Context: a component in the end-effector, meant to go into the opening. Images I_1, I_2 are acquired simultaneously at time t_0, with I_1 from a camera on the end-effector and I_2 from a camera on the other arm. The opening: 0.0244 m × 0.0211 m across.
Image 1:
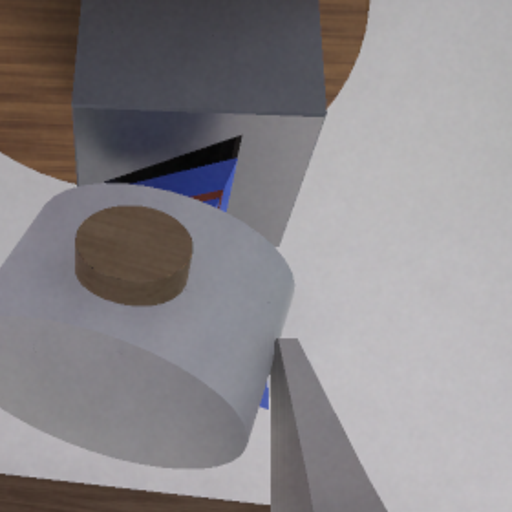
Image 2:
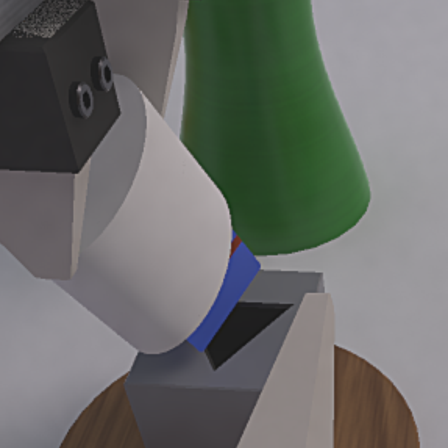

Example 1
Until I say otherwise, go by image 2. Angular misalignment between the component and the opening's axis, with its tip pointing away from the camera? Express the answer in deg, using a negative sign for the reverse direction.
11
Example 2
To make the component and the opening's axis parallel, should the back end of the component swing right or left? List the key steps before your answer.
Tip at (211, 300)
30 mm back along its center line: (134, 220)
If it were straight, that would be at (185, 186)
The difference has a component of 57.1 px left
At about 5.23 px/mm, that's 57.1 / 5.23 = 10.9 mm
Its back end leans asin(10.9 / 30) = 21° that way, so its tip points right
So: Right
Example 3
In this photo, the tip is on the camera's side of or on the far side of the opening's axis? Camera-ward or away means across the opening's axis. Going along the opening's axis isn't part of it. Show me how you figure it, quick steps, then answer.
Image 2: tip at (211, 300), opening at (229, 323)
Image 1: tip at (188, 205), opening at (188, 185)
Let g be the gap along the axis, d the offset away from image 2's camera, and s the offset to the right in image 2
s ≈ -3.0 mm
In image 2 it looks 5.9 mm out along the axis: 0.76 g + 0.65 d + 0.01 s = 5.9
In image 1 it looks 0.1 mm across the axis (right is positive): 0.96 d + 0.28 s = 0.1
Solving: g = 7.0 mm, d = 1.0 mm
So: Far side
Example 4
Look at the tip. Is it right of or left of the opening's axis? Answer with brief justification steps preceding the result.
Tip at (211, 300), opening at (229, 323)
Gap along the axis ≈ 6.9 mm
Pushed straight in, it lands at (216, 323)
Its miss has a component of 13.1 px left
Scale that way ≈ 4.45 px/mm
Offset = 13.1 / 4.45 = 2.9 mm
So: Left
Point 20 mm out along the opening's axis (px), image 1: (186, 278)
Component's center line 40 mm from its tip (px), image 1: (110, 361)
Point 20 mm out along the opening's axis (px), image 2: (215, 254)
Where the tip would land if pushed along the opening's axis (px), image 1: (189, 174)
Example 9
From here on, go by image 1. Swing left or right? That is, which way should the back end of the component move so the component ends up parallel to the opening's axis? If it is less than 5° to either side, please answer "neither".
Right
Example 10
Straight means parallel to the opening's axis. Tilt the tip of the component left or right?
Left
